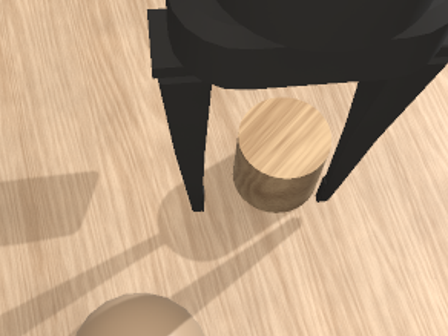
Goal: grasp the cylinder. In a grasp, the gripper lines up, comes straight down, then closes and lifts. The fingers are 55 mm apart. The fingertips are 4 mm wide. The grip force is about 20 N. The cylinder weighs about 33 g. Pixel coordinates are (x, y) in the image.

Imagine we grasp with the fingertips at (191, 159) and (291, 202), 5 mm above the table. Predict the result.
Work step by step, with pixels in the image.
Way in: a finger hits the cylinder at (301, 175).
Answer: A finger hits the cylinder on the way in.
